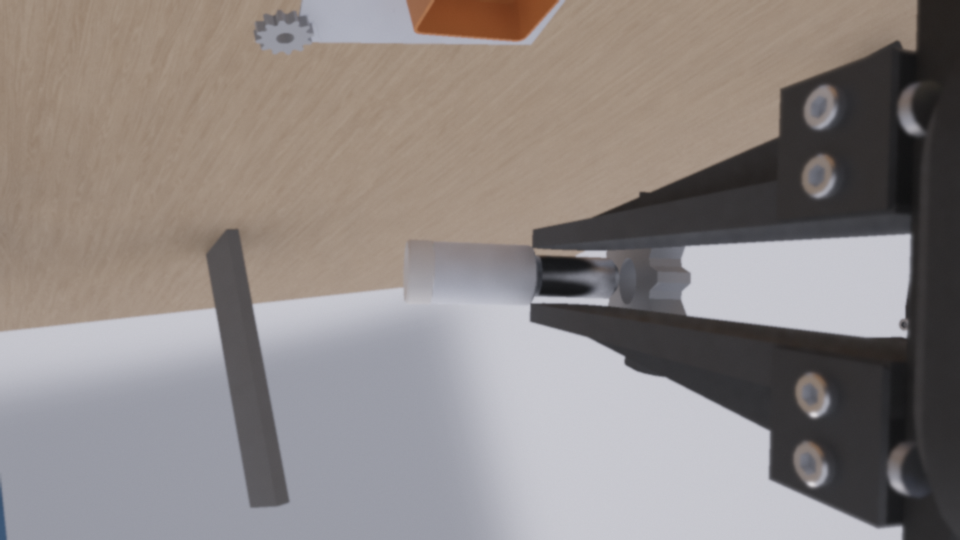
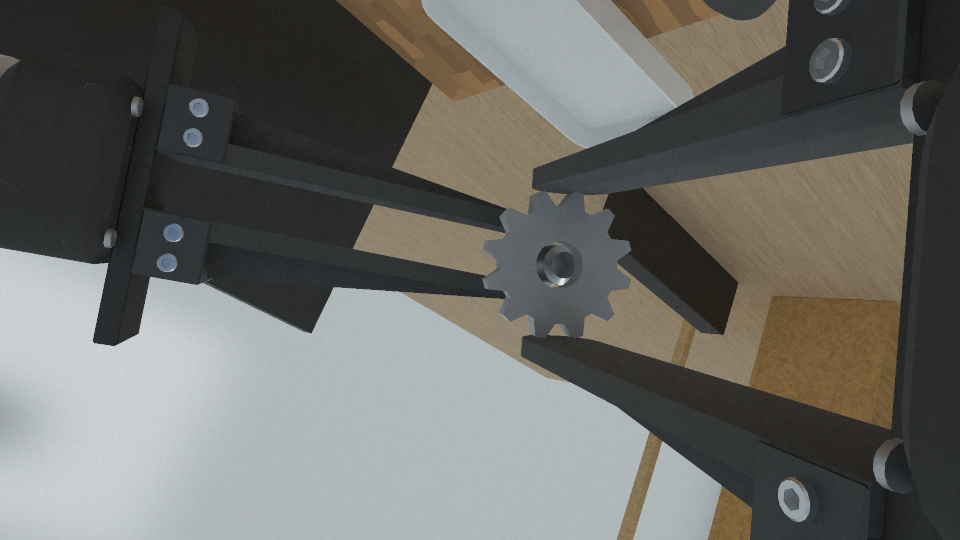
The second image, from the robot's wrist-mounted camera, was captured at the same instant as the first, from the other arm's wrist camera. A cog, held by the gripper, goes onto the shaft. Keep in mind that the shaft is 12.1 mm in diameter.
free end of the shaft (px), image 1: (613,278)
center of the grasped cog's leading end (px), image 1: (627,281)
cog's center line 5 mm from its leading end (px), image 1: (643,281)
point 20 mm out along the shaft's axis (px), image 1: (676,280)
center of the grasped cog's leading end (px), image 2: (552,264)
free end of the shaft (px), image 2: (564,265)
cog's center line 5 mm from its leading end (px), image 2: (556,264)
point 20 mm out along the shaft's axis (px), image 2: (587,266)
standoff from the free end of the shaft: 2.3 mm
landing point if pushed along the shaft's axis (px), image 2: (550,264)
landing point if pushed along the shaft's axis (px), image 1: (619,280)
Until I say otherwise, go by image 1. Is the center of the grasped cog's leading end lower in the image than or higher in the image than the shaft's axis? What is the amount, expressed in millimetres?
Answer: lower, 0.7 mm
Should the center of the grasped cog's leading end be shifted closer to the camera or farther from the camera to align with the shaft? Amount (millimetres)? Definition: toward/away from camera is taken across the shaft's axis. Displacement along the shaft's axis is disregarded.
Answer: farther, 4.4 mm
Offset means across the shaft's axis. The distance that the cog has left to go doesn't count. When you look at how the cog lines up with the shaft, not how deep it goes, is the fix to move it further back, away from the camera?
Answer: Yes
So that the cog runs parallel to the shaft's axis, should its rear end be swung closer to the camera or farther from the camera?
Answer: farther
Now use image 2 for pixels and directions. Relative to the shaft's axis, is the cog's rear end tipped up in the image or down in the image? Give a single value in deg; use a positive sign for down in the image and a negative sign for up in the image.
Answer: -0.7
